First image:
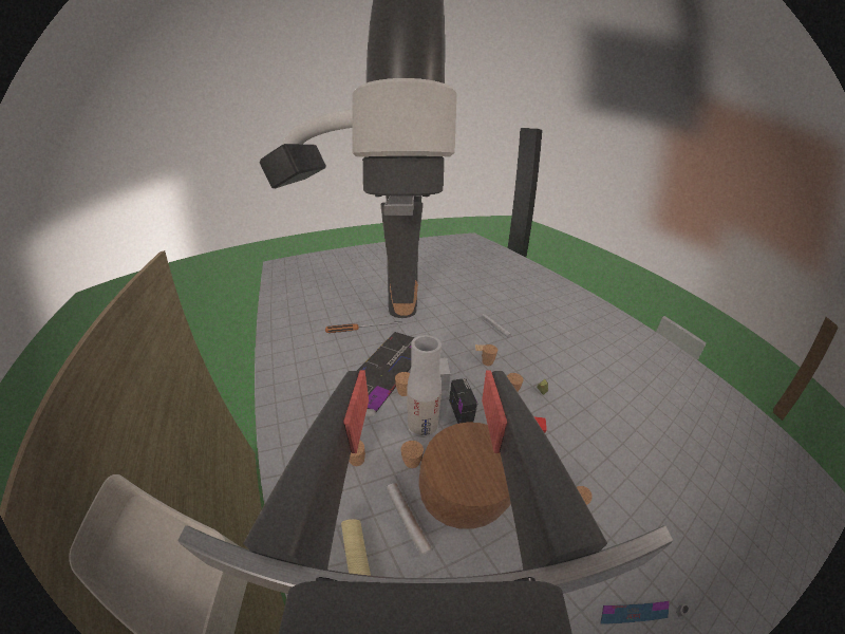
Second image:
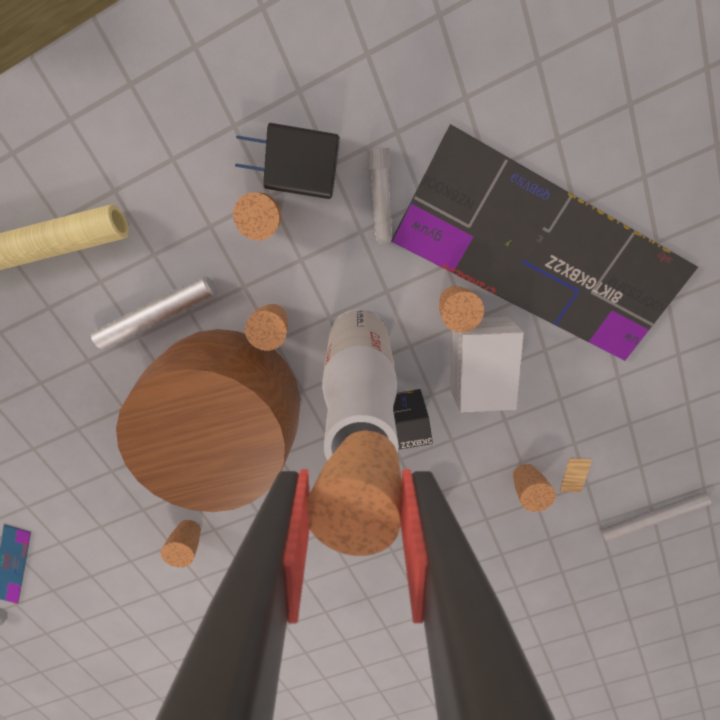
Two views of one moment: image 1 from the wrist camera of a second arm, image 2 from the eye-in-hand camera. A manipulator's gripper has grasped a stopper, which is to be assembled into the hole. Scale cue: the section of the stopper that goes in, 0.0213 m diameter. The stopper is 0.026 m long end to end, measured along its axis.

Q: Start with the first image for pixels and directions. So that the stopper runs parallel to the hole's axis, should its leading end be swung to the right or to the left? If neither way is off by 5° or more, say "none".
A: none

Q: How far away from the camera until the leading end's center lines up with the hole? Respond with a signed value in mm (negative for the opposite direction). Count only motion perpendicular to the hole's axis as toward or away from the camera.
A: -1.4

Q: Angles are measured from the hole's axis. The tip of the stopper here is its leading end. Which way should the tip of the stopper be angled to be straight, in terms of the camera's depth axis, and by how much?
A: Toward the camera, 11°

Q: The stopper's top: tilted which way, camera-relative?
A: Toward the camera.

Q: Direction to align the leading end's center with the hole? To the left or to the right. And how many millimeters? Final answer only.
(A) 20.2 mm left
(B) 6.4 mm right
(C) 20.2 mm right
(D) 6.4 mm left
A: C

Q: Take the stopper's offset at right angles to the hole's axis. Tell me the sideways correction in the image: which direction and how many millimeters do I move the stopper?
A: Right, 20.2 mm

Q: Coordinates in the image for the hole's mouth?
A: (426, 343)

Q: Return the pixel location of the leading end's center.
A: (404, 309)

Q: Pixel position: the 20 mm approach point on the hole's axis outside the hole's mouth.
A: (427, 325)

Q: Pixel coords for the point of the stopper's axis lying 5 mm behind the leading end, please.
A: (403, 304)

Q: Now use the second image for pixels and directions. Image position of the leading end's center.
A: (368, 456)

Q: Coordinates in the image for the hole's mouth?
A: (361, 447)

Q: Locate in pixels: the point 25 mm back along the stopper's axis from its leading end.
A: (351, 517)

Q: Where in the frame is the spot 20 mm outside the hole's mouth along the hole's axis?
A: (361, 481)

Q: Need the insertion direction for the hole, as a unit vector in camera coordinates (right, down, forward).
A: [0.00, -0.40, 0.92]

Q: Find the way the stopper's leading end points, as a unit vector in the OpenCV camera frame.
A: [0.18, -0.40, 0.90]

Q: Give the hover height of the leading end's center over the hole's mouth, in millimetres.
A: 35.2 mm

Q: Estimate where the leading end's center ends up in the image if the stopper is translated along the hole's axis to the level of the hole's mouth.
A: (366, 398)

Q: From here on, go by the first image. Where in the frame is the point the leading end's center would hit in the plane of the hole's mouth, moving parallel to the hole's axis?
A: (404, 342)

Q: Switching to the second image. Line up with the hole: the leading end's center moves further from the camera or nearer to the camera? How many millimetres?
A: Further, 20.1 mm

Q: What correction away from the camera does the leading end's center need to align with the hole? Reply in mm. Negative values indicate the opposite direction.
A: 20.1
